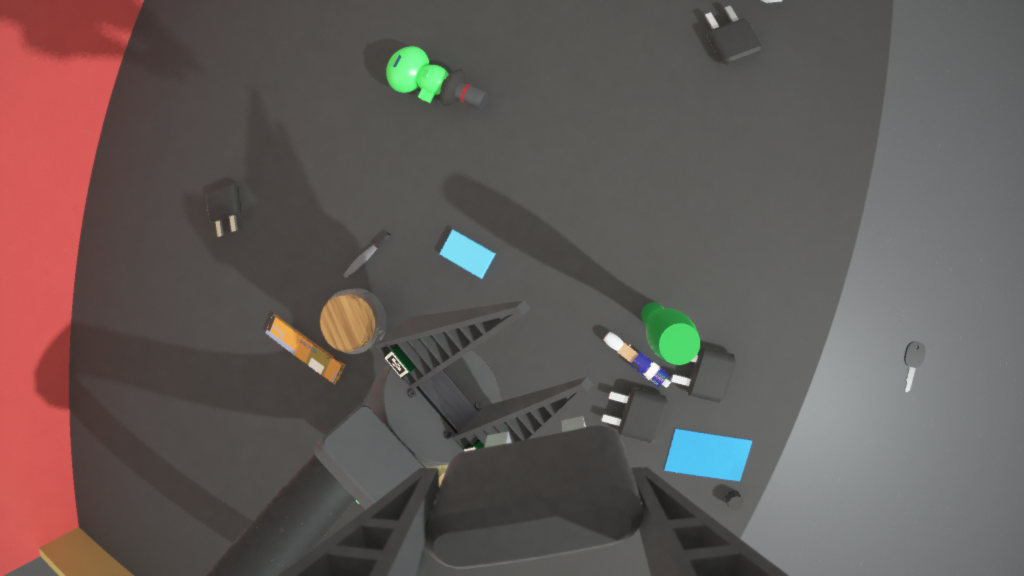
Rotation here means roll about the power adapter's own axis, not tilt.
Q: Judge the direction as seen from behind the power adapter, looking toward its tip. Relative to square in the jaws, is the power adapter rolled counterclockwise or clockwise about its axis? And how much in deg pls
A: 13° counterclockwise
